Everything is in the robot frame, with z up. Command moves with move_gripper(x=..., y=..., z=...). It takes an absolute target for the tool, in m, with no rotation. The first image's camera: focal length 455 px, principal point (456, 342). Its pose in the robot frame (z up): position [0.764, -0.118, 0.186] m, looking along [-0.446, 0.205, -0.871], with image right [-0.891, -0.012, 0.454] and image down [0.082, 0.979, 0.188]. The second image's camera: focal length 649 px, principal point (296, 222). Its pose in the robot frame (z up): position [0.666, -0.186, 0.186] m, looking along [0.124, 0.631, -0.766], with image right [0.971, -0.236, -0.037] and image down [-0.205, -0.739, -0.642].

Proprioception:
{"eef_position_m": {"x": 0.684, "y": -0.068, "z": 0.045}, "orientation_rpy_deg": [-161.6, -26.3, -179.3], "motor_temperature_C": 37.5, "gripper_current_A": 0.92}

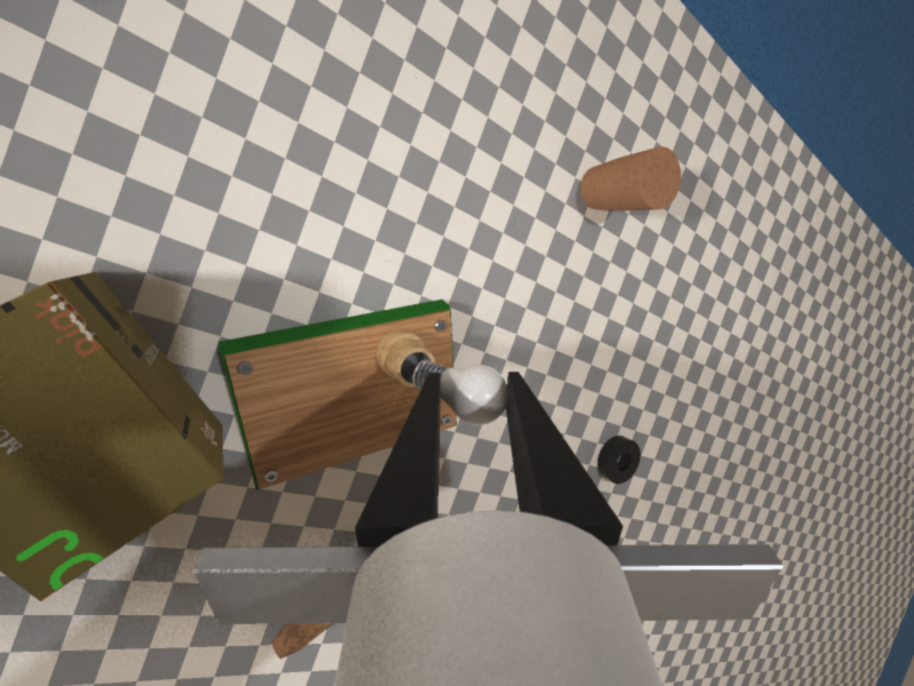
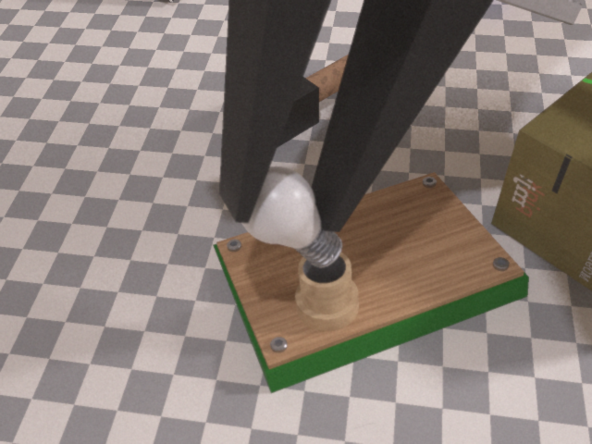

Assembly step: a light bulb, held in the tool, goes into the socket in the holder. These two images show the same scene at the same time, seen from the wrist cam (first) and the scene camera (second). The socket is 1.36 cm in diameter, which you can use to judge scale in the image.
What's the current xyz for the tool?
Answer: {"x": 0.684, "y": -0.068, "z": 0.045}
